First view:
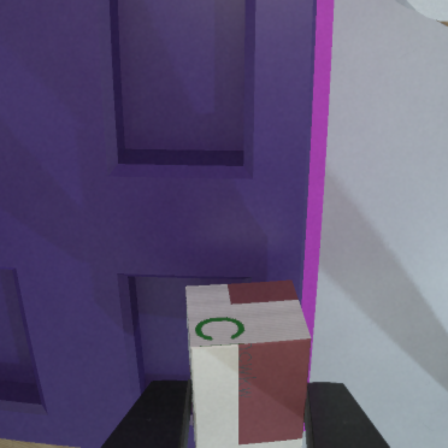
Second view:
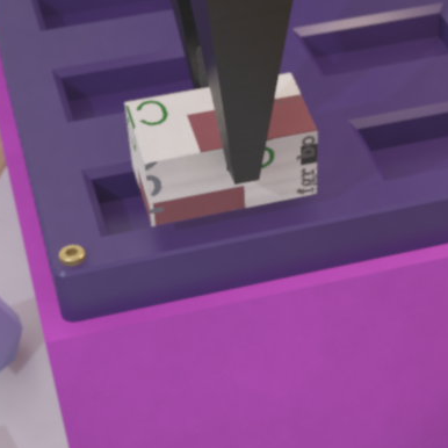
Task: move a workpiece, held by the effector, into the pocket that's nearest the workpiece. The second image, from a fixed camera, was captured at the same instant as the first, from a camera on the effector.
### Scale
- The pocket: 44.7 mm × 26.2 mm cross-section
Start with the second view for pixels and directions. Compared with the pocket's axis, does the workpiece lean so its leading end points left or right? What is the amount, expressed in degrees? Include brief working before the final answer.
Leading end at (223, 180)
10 mm back along its center line: (222, 149)
If it were straight, that would be at (220, 146)
The difference has a component of 0.9 px right
At about 4.17 px/mm, that's 0.9 / 4.17 = 0.2 mm
Its back end leans asin(0.2 / 10) = 1° that way, so its leading end points left
=> 1° left

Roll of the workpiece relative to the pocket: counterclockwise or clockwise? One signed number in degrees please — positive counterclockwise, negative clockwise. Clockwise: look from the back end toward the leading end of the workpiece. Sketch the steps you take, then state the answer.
Across its leading end, its midline runs from (142, 196) to (303, 164)
Matched to the pocket, that would run from (142, 196) to (303, 164)
So it's rolled about 0°
=> 0

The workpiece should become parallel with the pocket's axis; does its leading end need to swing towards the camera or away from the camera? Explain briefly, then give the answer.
If it were straight, the workpiece would be seen about 55° from end-on
It's seen about 48° from end-on
Its back end leans 55 - 48 = 7° towards the camera, so its leading end points away from the camera
=> towards

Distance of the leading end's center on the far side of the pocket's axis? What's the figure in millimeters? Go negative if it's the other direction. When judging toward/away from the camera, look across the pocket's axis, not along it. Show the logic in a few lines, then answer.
The second view: leading end at (223, 180), pocket at (185, 184)
The first view: leading end at (238, 355), pocket at (187, 357)
Let g be the gap along the axis, d the offset away from the second view's camera, and s the offset to the right in the second view
s ≈ 9.7 mm
In the second view it looks 0.0 mm out along the axis: 0.82 g + 0.57 d - 0.01 s = 0.0
In the first view it looks 11.3 mm across the axis (right is positive): -1.0 d + 0.04 s = 11.3
Solving: g = 7.7 mm, d = -10.9 mm
=> -10.9
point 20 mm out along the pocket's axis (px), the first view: (180, 416)
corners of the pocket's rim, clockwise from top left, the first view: (126, 281), (242, 284), (241, 421), (142, 418)
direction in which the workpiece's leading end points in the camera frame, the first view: [-0.14, -0.35, 0.93]
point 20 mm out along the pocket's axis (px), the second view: (177, 117)
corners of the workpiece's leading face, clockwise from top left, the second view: (132, 166), (290, 136), (316, 194), (151, 227)
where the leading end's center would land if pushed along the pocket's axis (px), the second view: (226, 205)
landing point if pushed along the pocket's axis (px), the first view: (239, 334)

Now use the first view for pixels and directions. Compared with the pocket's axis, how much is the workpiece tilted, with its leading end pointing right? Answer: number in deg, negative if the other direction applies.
-8

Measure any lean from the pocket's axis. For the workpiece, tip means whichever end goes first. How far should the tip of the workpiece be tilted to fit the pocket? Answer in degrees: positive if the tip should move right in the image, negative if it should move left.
+8°
